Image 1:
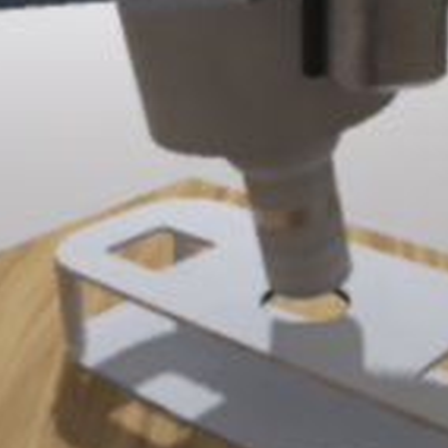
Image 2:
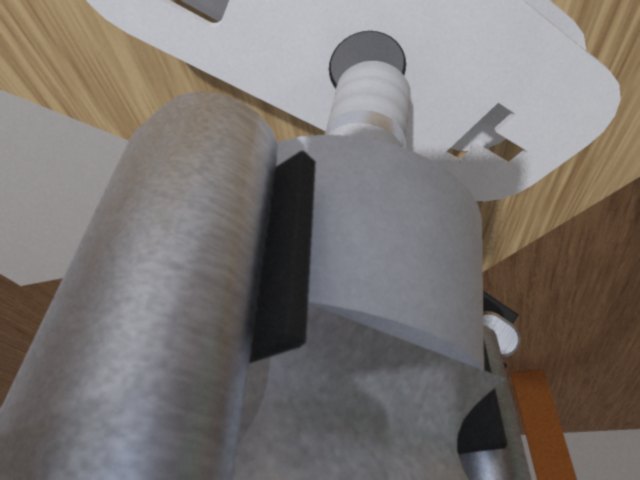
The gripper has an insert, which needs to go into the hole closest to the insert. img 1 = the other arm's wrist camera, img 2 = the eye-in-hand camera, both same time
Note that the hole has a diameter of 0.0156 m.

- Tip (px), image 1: [310, 277]
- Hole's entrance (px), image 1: [305, 300]
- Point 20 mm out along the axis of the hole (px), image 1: [304, 197]
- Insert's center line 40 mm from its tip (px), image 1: [266, 64]
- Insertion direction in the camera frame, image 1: [0.00, 0.91, 0.42]
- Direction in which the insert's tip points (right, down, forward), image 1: [0.17, 0.85, 0.50]
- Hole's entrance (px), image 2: [367, 69]
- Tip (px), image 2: [373, 92]
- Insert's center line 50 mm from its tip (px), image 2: [333, 318]
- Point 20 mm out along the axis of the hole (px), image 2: [371, 128]
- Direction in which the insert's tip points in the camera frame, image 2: [0.17, -0.85, 0.50]
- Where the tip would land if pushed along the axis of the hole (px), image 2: [372, 76]
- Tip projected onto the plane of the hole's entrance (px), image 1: [310, 305]
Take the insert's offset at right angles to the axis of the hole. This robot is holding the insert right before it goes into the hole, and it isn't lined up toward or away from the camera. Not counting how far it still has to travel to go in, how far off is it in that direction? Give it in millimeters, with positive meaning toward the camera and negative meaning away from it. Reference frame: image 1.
+1.9 mm
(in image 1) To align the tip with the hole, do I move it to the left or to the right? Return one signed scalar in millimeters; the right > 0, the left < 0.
-0.9
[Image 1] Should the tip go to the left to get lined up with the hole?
Yes
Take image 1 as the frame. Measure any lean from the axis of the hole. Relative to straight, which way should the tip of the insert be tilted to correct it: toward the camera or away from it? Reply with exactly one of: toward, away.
toward
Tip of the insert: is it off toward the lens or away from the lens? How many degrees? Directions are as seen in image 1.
Away from the lens, 5°
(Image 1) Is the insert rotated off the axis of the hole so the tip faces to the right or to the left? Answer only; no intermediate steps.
Right
